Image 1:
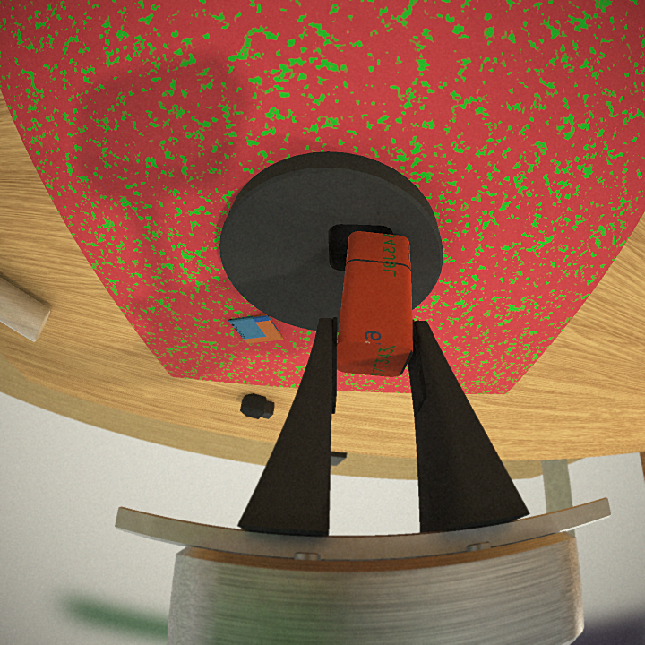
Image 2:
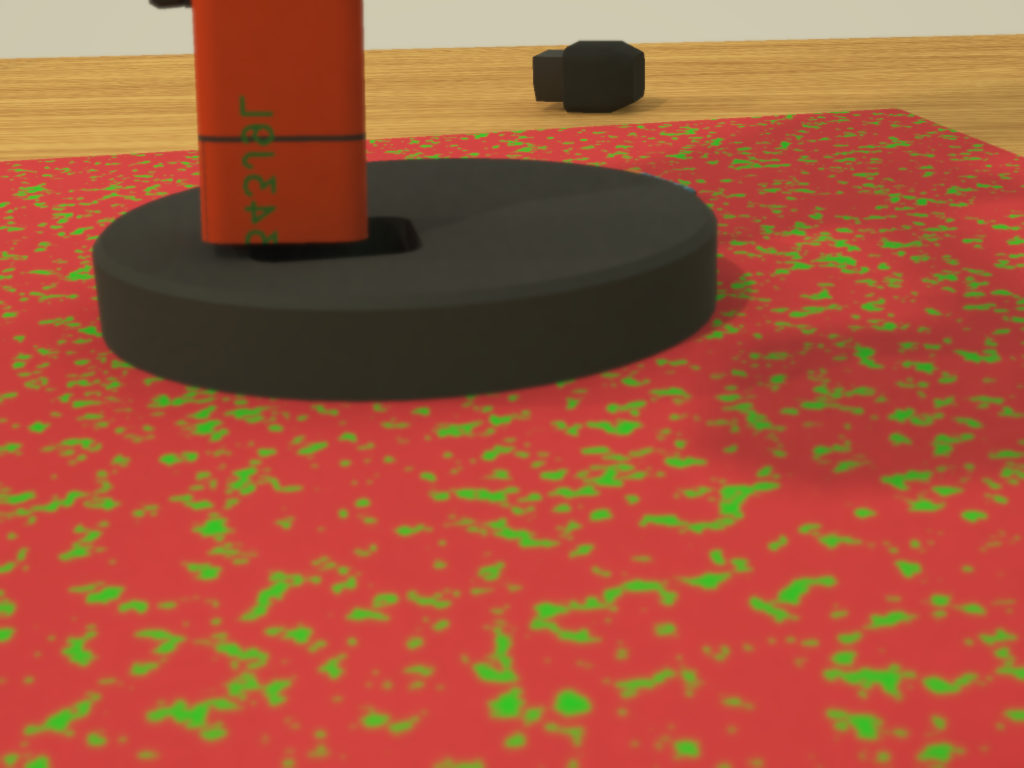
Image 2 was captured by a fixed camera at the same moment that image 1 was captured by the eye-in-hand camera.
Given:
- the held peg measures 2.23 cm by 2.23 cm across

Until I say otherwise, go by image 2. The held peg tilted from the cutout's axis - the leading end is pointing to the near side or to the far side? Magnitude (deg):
Near side, 4 degrees
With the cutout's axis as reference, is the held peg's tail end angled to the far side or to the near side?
Far side
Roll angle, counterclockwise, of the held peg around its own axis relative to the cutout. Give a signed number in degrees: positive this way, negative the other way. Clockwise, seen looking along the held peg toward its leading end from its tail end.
-2
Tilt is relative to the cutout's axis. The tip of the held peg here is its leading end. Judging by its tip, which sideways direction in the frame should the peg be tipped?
Right
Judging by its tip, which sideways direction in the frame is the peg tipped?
Left
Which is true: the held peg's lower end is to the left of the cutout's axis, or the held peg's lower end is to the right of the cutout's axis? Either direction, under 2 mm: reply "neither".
Left
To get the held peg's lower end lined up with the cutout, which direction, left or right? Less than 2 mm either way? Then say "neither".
Right
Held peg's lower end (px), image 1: [376, 254]
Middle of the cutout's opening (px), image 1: [360, 249]
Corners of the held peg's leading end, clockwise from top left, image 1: [349, 230], [411, 236], [400, 275], [346, 270]
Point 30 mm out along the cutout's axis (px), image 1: [359, 311]
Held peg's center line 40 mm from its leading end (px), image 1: [372, 348]
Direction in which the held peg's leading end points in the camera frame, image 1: [0.12, -0.85, 0.52]
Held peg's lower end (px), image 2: [286, 230]
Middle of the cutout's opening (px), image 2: [332, 238]
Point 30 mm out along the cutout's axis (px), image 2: [317, 21]
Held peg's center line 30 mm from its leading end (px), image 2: [279, 10]
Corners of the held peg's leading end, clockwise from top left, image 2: [210, 220], [362, 217], [368, 241], [200, 244]
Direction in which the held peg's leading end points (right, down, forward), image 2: [0.00, 0.97, 0.25]
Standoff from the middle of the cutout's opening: 1 mm
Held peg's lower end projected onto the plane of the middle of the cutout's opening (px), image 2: [286, 240]
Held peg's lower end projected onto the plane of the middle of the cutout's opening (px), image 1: [376, 251]
